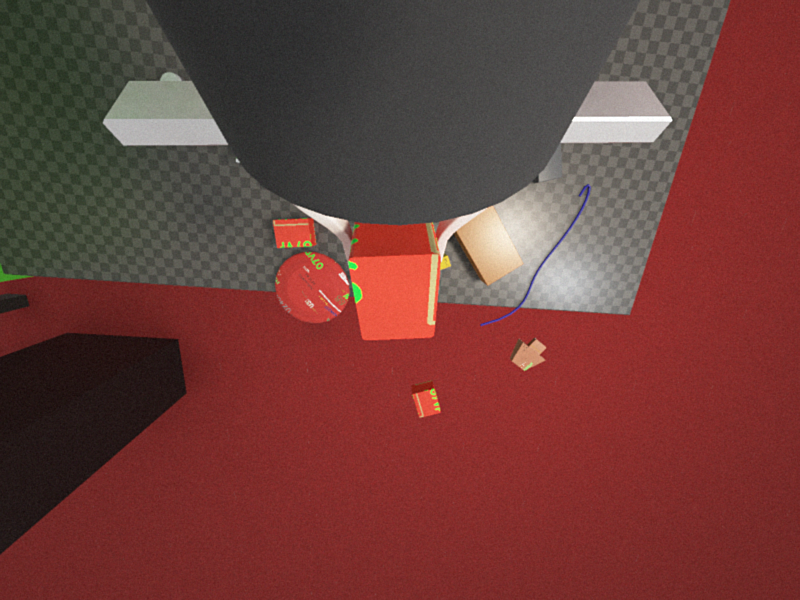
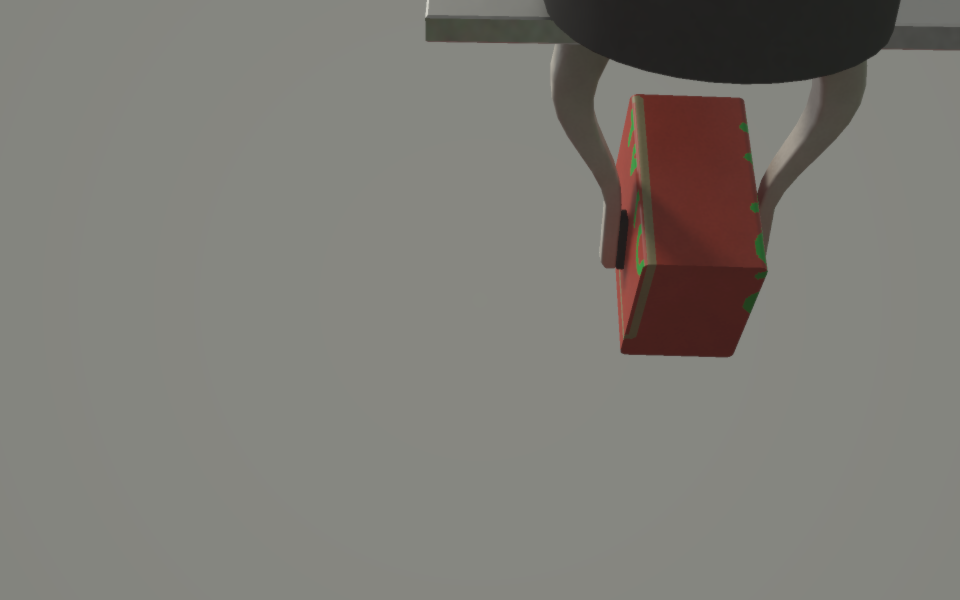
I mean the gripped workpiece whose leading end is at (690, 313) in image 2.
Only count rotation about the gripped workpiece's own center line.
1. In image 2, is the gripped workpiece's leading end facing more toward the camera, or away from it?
toward
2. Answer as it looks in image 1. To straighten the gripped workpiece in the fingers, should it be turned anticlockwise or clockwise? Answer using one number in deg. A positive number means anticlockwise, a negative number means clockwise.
-1.6
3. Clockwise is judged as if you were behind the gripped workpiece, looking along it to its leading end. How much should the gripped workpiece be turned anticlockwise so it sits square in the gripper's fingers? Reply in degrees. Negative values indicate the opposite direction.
-1.6
